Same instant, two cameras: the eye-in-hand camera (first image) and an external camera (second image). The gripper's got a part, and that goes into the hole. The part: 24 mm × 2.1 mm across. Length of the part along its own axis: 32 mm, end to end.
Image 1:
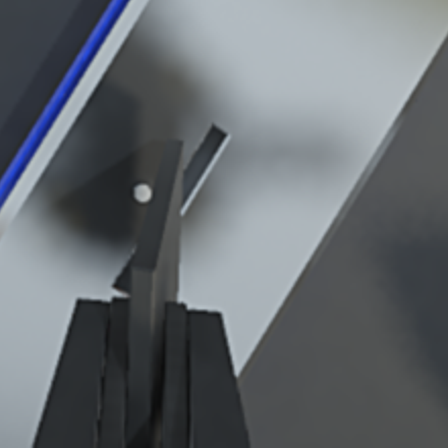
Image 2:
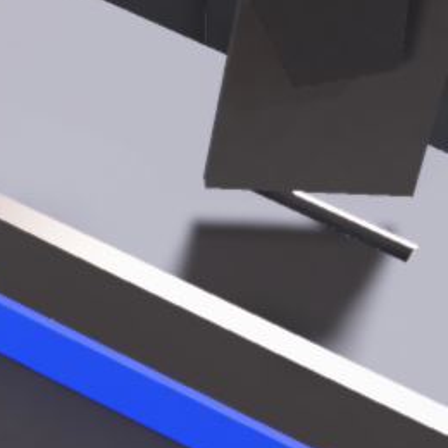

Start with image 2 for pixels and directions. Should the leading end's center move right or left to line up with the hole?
right

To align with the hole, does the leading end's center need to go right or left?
right

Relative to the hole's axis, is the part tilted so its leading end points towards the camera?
yes

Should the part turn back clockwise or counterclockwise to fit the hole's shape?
clockwise

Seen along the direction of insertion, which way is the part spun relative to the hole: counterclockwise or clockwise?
It's spun counterclockwise.
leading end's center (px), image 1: [172, 237]
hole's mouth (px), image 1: [171, 210]
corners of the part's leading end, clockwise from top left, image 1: [167, 138], [184, 139], [177, 337], [160, 335]
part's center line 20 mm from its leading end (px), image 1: [153, 331]
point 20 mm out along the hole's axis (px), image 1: [180, 296]
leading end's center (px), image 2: [307, 187]
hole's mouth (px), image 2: [314, 209]
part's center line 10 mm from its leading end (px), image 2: [323, 122]
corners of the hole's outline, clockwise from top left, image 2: [223, 159], [415, 247], [407, 261], [215, 172]
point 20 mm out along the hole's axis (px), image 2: [350, 95]
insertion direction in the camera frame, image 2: [-0.05, 0.63, 0.77]
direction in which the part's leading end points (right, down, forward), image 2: [-0.05, 0.73, 0.68]
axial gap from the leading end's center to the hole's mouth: 3.9 mm
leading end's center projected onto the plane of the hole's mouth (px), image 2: [301, 209]
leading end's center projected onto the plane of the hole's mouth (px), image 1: [170, 222]

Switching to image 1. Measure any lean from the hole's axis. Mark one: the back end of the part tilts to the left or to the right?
left
